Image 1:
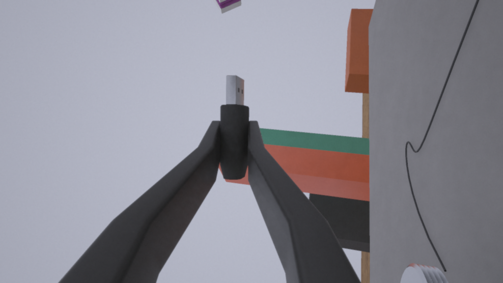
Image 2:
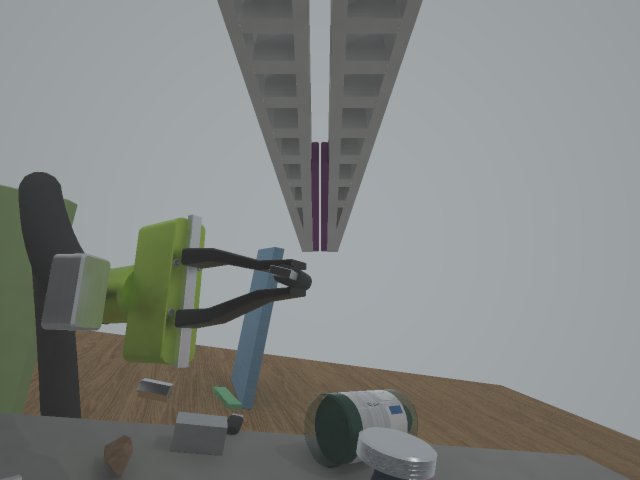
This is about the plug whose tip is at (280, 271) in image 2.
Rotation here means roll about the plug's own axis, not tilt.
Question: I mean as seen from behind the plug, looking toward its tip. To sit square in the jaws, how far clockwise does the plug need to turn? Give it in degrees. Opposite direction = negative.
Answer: 14.2
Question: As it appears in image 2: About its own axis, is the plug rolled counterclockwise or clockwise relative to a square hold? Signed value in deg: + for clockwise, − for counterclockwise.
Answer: 14.2
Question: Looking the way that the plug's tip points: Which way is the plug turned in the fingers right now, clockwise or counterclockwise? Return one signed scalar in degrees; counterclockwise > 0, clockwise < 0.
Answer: 14.2
